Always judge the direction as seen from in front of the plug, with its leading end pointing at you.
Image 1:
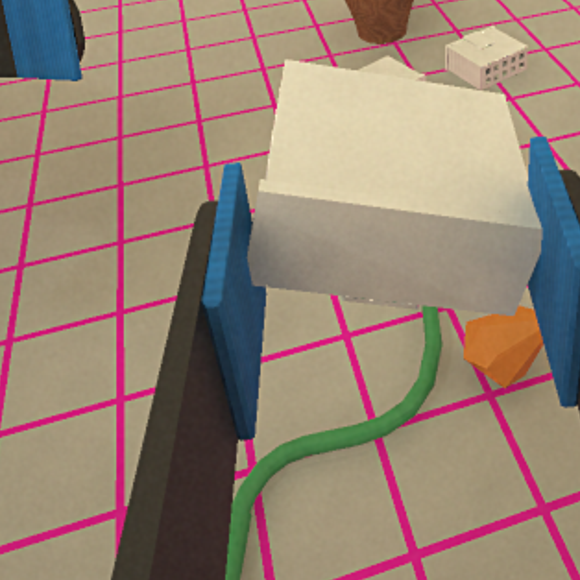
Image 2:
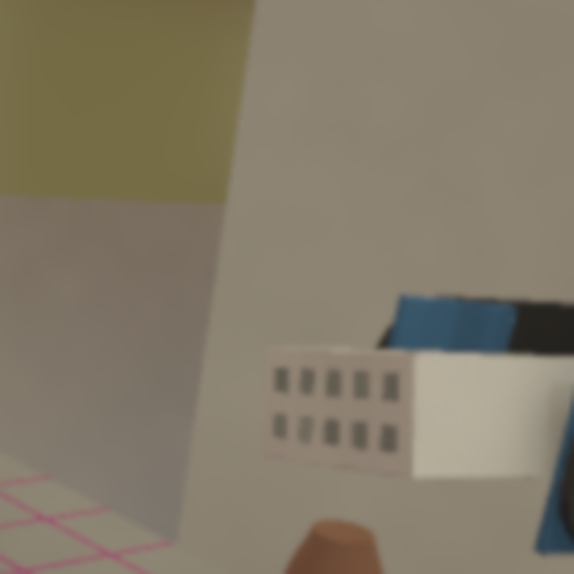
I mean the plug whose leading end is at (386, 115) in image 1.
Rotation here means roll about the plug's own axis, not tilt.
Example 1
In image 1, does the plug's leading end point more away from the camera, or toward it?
away
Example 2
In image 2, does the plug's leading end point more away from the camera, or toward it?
toward
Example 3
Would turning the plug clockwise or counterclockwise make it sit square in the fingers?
clockwise
